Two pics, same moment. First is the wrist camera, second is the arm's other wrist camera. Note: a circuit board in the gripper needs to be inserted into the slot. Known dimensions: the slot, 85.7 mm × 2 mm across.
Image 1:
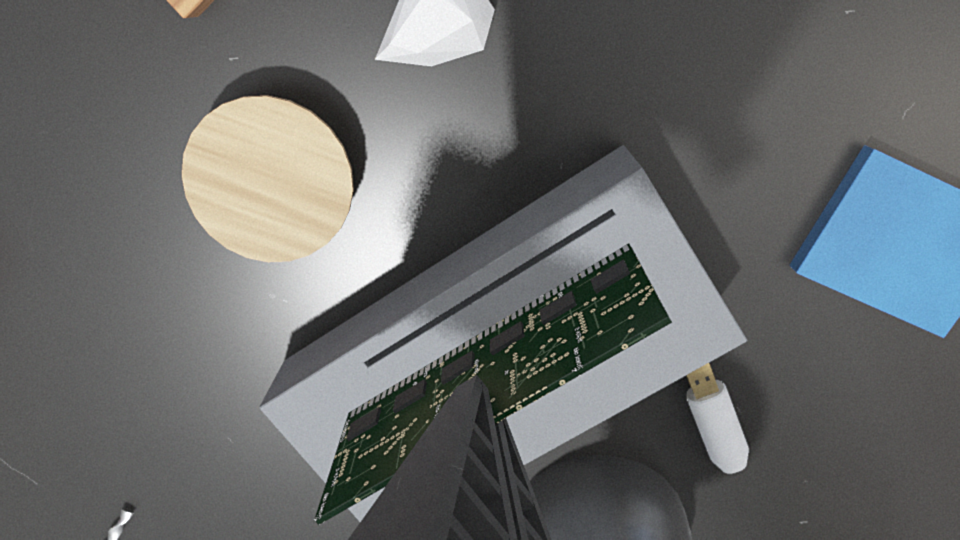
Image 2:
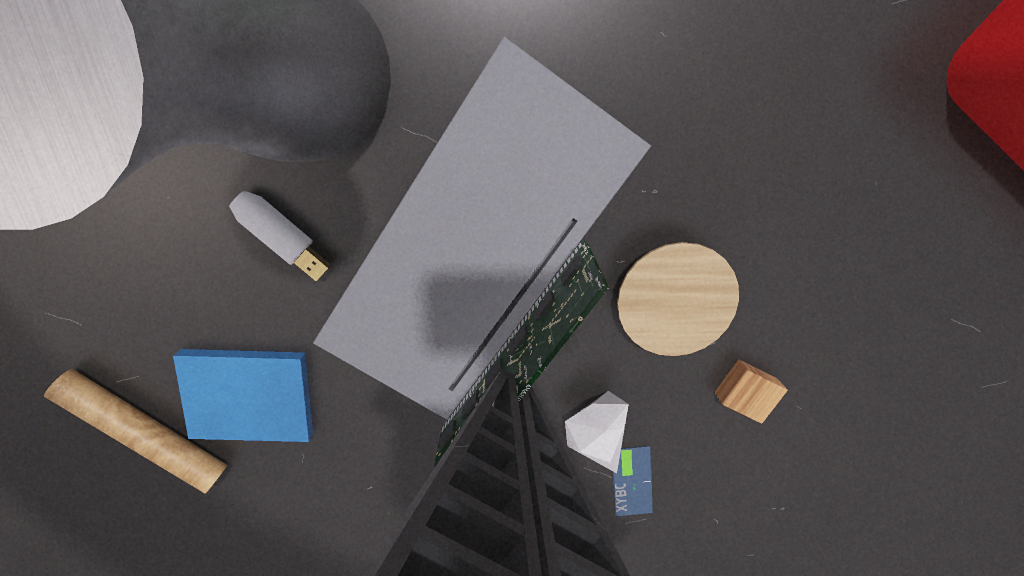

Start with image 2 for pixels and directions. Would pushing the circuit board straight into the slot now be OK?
Yes. It's lined up and straight, so push it straight in.
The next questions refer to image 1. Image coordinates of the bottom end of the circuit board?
(484, 333)
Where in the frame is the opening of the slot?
(484, 291)
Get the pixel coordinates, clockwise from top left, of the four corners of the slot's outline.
(368, 360), (607, 212), (610, 217), (372, 365)
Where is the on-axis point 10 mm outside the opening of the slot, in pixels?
(484, 305)
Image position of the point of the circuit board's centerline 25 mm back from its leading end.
(483, 382)
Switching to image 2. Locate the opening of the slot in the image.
(509, 309)
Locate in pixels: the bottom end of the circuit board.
(509, 340)
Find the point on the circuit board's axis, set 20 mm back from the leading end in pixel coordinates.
(510, 367)
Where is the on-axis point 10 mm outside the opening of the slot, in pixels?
(509, 319)
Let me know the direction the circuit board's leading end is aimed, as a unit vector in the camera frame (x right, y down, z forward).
[-0.01, -0.34, 0.94]
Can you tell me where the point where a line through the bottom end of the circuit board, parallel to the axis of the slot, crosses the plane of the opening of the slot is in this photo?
(509, 309)
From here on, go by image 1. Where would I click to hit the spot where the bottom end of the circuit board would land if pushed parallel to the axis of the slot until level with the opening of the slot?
(484, 291)
